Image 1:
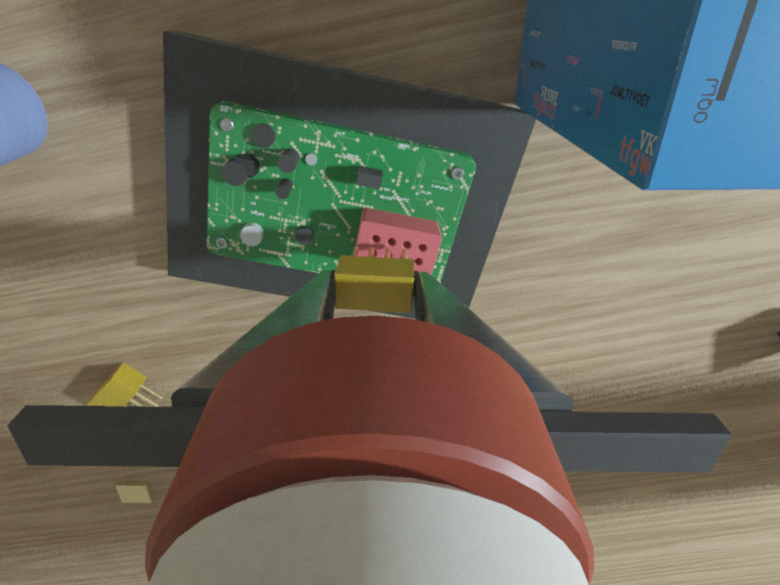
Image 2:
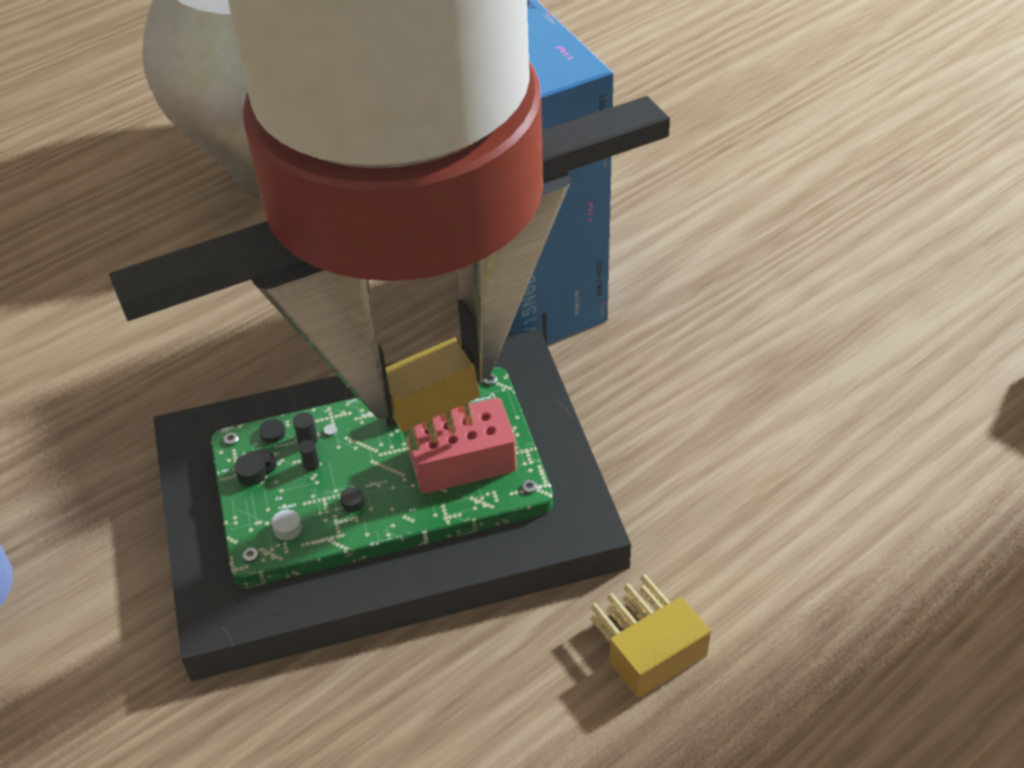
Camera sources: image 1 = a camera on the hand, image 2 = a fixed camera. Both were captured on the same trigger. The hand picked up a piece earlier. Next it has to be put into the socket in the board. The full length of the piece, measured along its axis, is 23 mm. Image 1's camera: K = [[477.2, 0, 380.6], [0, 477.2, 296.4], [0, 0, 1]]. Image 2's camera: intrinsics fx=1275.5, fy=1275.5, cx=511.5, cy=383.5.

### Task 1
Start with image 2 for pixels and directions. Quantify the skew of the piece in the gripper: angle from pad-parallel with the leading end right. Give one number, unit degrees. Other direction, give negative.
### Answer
4.4
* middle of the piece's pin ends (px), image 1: (379, 257)
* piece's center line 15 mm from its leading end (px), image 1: (376, 280)
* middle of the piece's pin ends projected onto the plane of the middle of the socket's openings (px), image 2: (440, 439)
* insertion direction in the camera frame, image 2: [0.04, 0.68, 0.73]
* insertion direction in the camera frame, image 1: [0.00, -0.51, 0.86]

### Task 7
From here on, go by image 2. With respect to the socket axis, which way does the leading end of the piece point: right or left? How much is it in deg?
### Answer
right, 4.3 degrees

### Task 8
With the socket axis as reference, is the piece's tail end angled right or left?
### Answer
left

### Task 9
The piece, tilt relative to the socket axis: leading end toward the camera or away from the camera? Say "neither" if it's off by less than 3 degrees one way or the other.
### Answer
neither

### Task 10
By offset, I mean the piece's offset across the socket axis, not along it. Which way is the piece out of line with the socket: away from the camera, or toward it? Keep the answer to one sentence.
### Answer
It is out of line toward the camera.

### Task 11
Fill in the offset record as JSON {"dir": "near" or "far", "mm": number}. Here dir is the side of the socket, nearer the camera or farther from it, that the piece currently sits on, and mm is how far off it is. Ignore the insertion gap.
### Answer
{"dir": "near", "mm": 2.4}
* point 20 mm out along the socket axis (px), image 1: (399, 280)
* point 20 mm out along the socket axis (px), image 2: (453, 377)
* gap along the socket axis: 4.1 mm
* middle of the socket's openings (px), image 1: (397, 250)
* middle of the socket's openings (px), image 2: (459, 430)
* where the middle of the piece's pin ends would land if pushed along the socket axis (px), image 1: (379, 252)

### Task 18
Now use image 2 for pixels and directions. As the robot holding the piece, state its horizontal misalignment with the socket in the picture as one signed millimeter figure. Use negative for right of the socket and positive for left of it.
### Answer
+5.1 mm

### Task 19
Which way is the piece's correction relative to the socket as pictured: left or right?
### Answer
Right

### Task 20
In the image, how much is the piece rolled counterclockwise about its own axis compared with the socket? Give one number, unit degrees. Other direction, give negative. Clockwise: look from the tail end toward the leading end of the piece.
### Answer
10.7

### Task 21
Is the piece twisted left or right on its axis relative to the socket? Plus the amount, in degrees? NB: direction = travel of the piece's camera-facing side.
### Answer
right, 10.7 degrees
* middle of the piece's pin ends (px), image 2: (439, 428)
